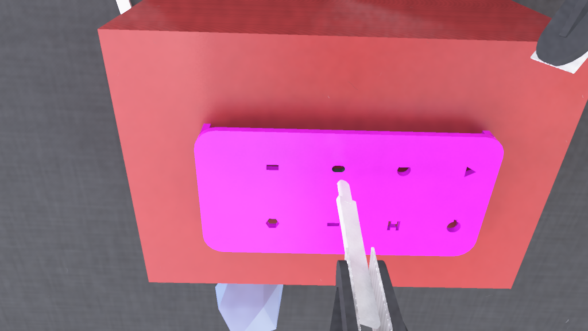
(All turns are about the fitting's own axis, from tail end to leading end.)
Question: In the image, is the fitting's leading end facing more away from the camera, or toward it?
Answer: away
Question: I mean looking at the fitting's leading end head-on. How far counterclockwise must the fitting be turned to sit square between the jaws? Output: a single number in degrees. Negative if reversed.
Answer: -24
